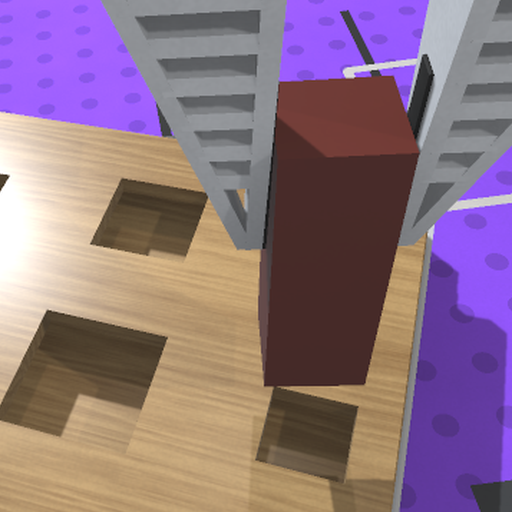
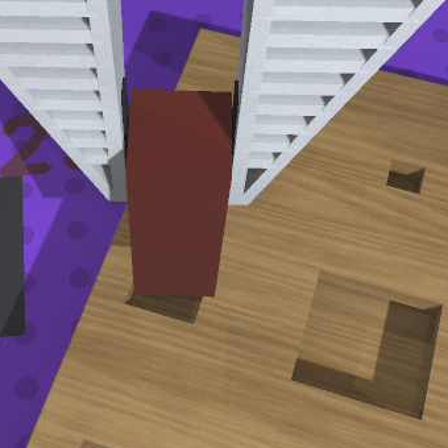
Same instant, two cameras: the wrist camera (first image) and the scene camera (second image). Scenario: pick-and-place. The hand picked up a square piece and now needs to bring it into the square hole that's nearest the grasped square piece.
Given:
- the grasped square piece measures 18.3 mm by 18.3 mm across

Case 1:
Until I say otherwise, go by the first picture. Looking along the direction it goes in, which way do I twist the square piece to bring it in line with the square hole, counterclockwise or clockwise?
Twist it 16° clockwise.

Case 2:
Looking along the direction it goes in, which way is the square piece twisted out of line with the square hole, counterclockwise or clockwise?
It's twisted 16° counterclockwise out of line.

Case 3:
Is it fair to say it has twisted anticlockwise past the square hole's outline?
Yes

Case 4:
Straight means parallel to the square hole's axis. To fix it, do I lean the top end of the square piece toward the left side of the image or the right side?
Right side

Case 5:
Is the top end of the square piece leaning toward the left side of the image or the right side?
Left side

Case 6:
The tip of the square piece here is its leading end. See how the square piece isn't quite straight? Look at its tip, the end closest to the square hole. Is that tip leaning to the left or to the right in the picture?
Right

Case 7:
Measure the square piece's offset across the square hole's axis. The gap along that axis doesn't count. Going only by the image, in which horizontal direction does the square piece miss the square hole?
Leftward

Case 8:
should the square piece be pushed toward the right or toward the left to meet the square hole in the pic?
toward the right

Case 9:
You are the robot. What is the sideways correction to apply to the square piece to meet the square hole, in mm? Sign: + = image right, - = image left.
+3 mm

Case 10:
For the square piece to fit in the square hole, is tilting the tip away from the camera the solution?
Yes

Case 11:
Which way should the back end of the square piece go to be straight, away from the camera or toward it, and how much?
Toward the camera, 4 degrees.

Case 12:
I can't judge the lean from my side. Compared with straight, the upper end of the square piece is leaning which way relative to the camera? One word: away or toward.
away

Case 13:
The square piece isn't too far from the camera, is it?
Yes, it is.

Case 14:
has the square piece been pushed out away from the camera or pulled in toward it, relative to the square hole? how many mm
pushed out away from the camera, 5 mm

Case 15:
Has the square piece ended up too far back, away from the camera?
Yes
